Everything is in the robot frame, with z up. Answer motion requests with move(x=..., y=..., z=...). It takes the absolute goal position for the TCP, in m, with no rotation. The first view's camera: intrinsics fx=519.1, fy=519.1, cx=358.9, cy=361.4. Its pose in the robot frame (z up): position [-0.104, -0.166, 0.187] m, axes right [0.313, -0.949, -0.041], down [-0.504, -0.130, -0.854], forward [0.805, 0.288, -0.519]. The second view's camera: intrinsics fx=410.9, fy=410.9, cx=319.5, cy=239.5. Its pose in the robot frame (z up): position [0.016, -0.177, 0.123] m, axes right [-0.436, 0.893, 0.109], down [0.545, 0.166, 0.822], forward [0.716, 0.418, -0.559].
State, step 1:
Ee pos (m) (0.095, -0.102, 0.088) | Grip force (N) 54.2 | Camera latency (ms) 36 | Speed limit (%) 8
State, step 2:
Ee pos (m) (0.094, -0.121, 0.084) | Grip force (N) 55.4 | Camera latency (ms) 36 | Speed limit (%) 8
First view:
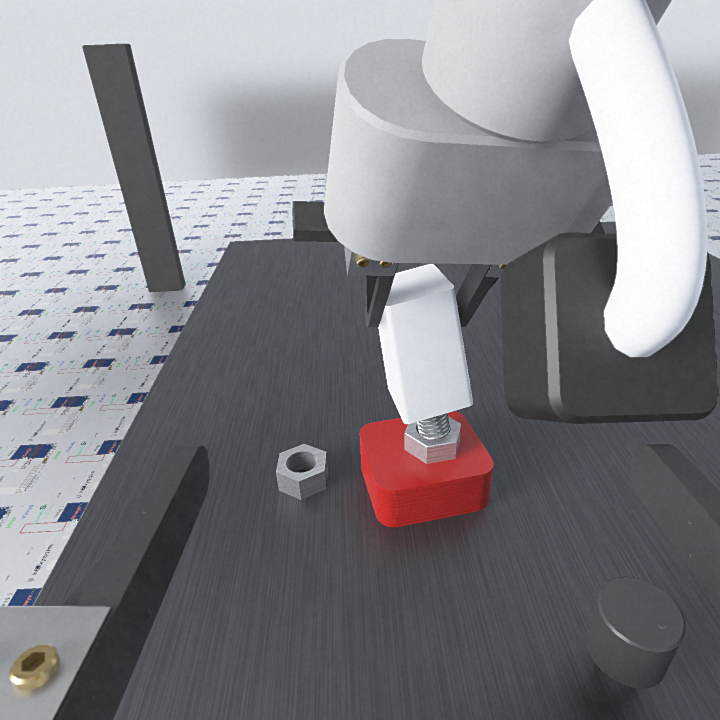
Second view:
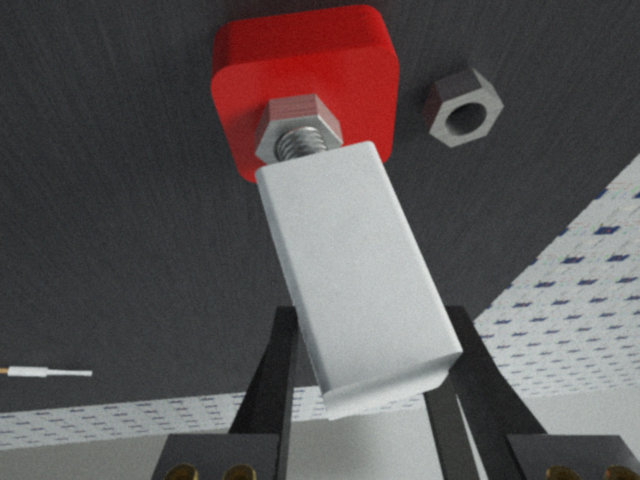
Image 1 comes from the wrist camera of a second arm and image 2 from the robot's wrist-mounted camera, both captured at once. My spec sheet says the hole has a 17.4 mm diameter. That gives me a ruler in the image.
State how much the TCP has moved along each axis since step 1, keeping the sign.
(-0.001, -0.019, -0.004)
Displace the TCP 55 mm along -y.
move(x=0.094, y=-0.176, z=0.084)
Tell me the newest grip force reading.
55.4 N
